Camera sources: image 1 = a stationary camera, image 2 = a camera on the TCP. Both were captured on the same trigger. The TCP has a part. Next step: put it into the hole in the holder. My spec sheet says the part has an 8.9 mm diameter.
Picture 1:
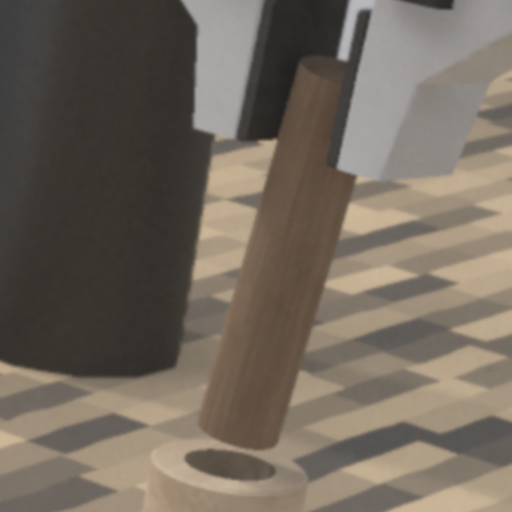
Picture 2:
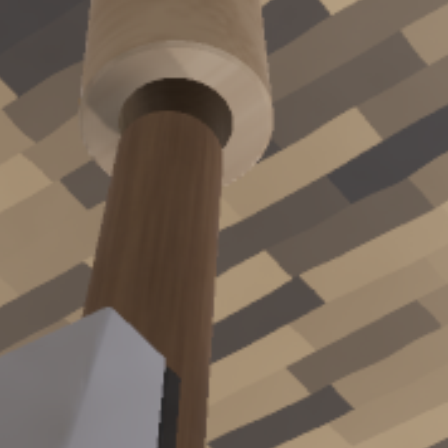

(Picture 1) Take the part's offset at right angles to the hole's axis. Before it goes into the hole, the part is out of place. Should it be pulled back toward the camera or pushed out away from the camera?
Pulled back
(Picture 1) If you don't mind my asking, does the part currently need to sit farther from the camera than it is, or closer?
closer
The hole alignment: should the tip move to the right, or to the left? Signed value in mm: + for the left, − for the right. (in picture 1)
0.2
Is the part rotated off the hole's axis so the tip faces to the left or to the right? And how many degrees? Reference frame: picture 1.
6° left
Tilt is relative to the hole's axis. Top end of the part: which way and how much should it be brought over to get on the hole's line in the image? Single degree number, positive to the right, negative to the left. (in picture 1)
-6°
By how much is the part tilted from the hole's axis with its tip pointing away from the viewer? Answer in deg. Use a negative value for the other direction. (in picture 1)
5
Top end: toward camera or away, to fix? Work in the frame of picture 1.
away
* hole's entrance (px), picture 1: (229, 464)
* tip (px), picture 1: (237, 431)
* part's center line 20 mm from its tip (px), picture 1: (287, 261)
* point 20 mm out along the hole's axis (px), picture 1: (258, 286)
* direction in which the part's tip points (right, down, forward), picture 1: [-0.21, 0.91, 0.37]
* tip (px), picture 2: (169, 157)
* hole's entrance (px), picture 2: (175, 124)
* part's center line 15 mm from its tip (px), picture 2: (153, 274)
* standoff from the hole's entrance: 3.7 mm
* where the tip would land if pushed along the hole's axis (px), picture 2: (169, 128)
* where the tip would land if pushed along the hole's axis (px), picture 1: (232, 463)
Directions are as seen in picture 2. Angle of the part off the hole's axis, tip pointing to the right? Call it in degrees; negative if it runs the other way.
4
